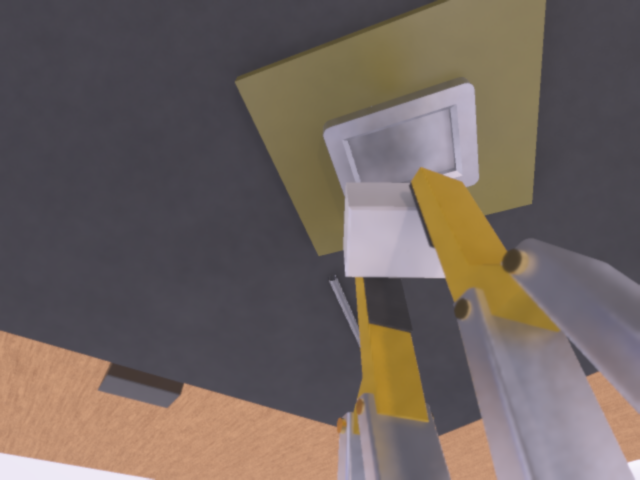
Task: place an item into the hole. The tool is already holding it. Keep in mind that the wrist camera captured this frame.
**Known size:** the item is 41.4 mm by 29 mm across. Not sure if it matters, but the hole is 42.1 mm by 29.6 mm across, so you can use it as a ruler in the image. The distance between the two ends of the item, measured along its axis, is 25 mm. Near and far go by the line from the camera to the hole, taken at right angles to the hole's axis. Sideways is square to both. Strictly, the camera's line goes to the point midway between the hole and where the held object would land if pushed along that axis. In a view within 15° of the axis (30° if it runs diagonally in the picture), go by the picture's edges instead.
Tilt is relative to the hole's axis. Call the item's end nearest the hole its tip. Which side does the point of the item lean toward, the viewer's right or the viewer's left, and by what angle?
The viewer's left, 3°
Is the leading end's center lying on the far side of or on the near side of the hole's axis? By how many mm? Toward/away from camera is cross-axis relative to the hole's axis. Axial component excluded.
12.3 mm to the far side
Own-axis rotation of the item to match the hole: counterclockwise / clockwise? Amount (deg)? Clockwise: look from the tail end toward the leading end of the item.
19 degrees counterclockwise
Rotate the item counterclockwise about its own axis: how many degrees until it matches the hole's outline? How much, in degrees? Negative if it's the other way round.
19
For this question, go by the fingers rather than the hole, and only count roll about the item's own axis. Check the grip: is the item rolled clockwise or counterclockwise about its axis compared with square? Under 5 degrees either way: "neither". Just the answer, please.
Counterclockwise
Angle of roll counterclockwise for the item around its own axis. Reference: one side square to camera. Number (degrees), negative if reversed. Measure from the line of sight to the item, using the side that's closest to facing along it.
-24
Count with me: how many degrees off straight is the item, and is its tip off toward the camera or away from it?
12 degrees, away from the camera.
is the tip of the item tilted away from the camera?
yes
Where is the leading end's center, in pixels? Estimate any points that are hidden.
[394, 215]
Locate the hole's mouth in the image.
[404, 158]
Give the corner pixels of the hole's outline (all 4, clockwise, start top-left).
[347, 142], [451, 110], [457, 172], [365, 198]
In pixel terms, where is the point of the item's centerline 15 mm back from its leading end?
[400, 231]
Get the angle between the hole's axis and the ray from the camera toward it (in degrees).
31
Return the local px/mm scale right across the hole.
2.4
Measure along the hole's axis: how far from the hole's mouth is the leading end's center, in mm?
19.7 mm
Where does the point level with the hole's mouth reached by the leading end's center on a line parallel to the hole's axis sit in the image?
[387, 188]
